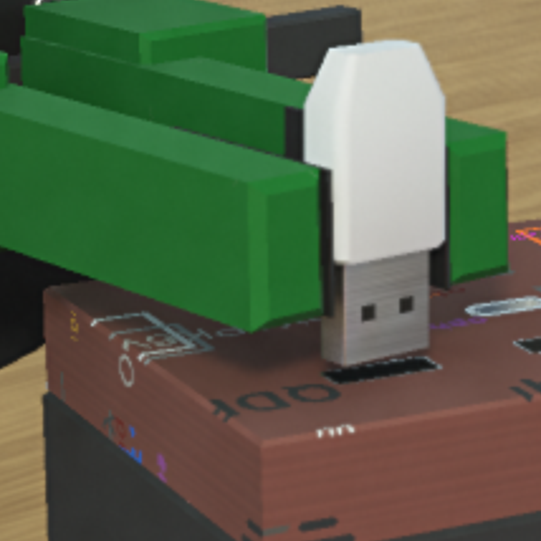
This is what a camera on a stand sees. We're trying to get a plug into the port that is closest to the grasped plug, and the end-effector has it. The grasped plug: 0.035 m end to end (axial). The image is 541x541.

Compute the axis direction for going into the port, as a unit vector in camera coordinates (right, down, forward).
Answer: [0.00, 0.99, 0.15]
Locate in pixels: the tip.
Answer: x=375, y=354
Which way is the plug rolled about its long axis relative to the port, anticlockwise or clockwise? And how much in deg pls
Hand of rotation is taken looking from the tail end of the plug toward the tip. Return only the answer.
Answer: 13.6 deg anticlockwise
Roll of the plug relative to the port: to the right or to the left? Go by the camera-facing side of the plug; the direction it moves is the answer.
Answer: Right
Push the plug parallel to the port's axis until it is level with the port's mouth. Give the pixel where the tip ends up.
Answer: x=376, y=384
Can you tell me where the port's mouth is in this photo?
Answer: x=380, y=370
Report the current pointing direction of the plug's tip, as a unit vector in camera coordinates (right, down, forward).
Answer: [-0.01, 0.99, 0.14]
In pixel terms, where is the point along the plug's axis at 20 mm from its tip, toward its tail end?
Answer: x=375, y=179
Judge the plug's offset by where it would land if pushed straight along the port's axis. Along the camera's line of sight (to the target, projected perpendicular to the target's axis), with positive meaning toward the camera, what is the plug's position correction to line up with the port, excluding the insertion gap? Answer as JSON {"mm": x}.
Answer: {"mm": -5}
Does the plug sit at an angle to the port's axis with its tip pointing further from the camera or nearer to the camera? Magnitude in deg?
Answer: 0.4 deg nearer
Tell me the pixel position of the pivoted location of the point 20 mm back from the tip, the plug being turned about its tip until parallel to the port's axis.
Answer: x=371, y=180
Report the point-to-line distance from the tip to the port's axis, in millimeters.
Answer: 5
